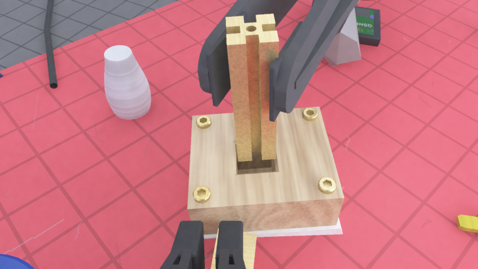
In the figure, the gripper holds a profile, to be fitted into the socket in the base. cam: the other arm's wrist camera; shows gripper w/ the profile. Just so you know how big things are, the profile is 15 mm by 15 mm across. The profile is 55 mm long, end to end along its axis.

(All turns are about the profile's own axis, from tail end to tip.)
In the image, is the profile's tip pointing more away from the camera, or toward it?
away
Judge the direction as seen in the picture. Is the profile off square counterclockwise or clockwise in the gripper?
counterclockwise
